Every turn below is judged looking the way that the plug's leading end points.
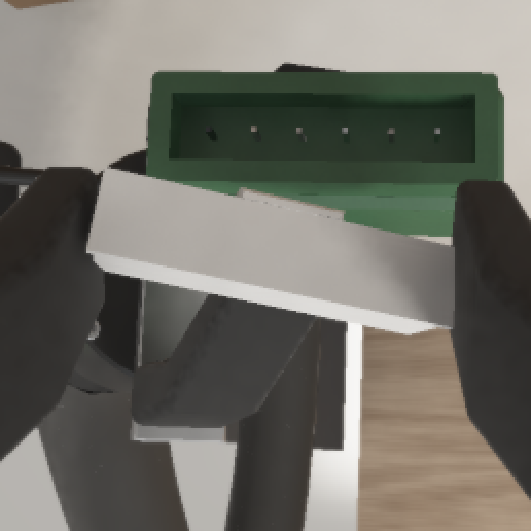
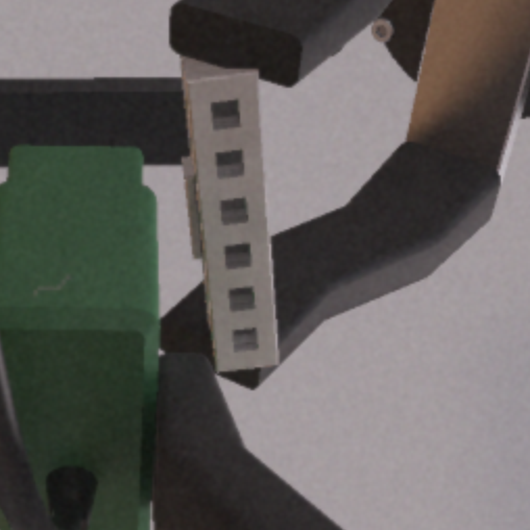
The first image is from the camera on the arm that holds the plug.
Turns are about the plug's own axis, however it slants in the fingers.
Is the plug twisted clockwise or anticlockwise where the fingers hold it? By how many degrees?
clockwise, 9°
